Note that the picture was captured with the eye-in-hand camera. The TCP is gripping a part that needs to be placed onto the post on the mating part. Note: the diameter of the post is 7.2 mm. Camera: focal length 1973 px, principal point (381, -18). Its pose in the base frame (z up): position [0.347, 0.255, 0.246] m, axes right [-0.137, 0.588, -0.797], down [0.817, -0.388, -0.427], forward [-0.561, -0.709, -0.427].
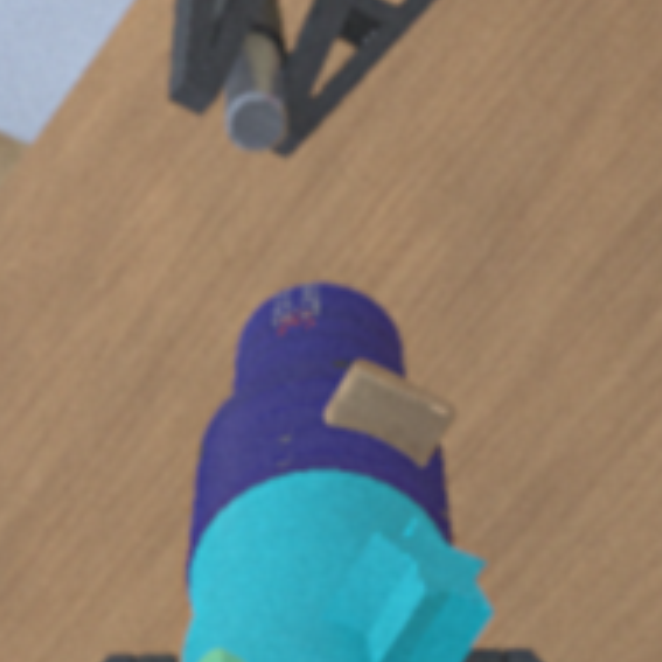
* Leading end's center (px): (320, 357)
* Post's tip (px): (256, 124)
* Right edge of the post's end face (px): (282, 121)
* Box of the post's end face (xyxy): [231, 99, 282, 148]
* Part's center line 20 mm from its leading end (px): (320, 493)
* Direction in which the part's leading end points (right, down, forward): [-0.03, -0.30, 0.95]
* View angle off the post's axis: 16°
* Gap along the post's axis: 69.1 mm
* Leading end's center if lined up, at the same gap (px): (276, 357)
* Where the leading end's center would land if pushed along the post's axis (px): (287, 124)
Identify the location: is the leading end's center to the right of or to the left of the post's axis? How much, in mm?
3.5 mm right
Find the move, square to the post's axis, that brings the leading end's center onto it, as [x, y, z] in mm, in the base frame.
[0.6, -1.8, 2.9]
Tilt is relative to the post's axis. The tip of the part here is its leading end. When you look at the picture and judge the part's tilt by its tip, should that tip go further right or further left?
The tip should go further left.
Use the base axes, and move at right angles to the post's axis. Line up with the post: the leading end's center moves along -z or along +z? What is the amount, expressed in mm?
2.9 mm +z
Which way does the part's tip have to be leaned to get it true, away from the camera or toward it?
Away
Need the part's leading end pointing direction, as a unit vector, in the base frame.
[-0.77, -0.58, -0.26]
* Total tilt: 6°
